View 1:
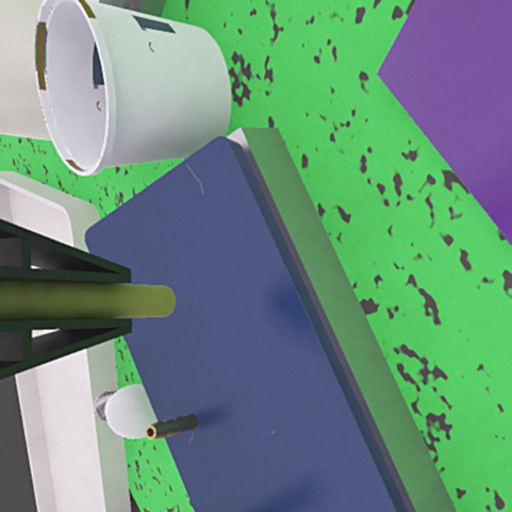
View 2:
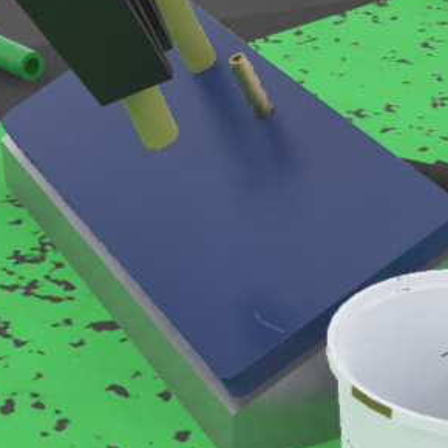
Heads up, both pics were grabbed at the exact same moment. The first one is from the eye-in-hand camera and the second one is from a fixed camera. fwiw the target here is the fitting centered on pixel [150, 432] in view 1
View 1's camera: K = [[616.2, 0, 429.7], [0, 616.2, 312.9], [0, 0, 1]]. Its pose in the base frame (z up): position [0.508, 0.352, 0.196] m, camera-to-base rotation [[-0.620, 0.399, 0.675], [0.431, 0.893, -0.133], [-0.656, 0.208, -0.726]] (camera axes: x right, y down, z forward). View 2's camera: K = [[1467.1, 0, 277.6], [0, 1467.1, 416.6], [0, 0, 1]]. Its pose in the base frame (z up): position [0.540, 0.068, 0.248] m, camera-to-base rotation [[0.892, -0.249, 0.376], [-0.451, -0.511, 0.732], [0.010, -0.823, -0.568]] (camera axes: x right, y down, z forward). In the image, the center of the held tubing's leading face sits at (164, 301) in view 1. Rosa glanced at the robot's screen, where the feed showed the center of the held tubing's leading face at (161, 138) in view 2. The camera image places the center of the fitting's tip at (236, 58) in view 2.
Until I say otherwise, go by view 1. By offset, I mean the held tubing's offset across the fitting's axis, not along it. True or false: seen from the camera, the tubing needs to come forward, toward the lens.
False

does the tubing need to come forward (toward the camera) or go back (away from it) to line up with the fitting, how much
back, 16.4 mm

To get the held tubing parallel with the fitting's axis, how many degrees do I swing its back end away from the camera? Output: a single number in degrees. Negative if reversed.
-4

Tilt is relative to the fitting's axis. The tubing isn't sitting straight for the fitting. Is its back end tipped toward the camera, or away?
Away
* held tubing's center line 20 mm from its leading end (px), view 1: (84, 300)
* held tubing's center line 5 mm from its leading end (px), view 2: (151, 117)
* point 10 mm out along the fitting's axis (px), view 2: (216, 18)
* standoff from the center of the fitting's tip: 8.7 mm
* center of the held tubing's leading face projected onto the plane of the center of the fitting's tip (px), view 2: (181, 172)
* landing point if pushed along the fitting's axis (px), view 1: (191, 301)

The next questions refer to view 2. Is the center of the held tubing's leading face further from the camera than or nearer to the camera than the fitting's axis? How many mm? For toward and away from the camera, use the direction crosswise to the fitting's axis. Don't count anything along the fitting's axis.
27.3 mm nearer

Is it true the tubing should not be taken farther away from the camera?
No
